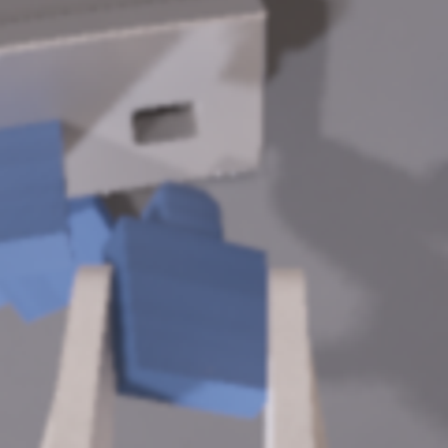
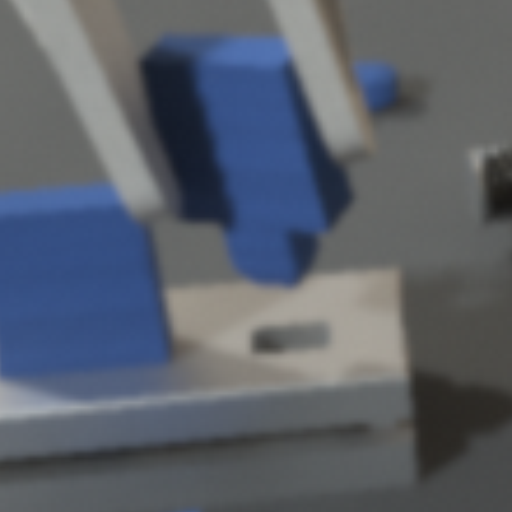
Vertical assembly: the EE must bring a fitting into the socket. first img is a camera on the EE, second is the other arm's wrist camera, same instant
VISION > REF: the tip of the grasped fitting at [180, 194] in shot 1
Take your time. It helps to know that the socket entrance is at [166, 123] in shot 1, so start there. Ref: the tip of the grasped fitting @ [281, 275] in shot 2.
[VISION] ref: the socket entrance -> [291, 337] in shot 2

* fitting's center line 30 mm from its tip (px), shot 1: [197, 390]
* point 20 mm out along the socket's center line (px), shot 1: [192, 223]
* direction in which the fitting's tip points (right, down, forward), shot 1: [-0.12, -0.79, 0.60]
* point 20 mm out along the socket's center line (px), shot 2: [275, 190]
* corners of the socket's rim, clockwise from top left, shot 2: [252, 328], [330, 320], [330, 348], [250, 355]
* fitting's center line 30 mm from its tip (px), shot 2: [223, 54]
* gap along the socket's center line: 10.6 mm
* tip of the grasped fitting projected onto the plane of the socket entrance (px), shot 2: [290, 353]
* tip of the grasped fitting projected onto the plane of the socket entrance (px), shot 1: [166, 144]
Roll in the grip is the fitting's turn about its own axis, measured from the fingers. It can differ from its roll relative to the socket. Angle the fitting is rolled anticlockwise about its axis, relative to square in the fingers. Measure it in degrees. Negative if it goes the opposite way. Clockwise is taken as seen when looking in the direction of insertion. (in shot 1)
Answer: -27.4
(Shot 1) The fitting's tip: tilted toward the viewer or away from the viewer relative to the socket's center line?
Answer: toward
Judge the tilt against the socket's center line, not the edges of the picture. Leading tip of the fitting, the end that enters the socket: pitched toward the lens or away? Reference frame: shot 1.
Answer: Toward the lens
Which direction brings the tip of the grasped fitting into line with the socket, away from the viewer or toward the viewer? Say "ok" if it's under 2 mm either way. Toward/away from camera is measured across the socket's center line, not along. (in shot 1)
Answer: toward
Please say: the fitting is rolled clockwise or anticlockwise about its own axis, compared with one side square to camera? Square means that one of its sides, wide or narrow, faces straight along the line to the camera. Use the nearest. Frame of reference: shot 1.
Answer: clockwise
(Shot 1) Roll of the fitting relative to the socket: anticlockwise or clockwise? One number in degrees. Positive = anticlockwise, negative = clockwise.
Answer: -26.7
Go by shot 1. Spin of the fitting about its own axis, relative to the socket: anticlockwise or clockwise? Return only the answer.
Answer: clockwise
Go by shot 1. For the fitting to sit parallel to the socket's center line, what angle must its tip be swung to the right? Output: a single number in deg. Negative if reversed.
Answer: -7.5
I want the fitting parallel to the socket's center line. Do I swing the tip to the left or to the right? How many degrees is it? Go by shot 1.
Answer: left, 7.5°
